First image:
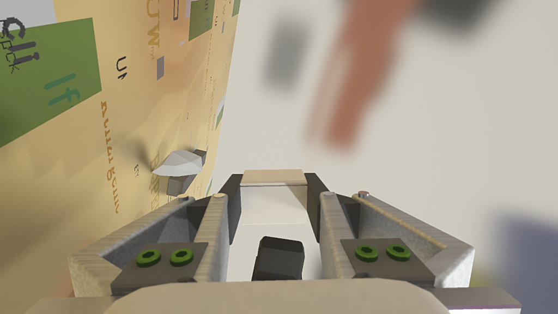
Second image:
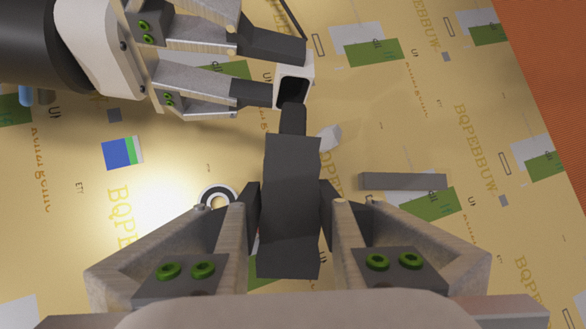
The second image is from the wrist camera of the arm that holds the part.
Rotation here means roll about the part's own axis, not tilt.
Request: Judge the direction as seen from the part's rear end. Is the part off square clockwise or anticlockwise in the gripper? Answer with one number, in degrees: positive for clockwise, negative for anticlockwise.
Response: 6
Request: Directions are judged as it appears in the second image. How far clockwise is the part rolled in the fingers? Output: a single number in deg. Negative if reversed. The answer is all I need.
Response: 6
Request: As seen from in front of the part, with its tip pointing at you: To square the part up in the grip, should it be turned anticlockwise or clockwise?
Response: Clockwise
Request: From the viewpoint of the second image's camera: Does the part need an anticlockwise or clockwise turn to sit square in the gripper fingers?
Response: Anticlockwise
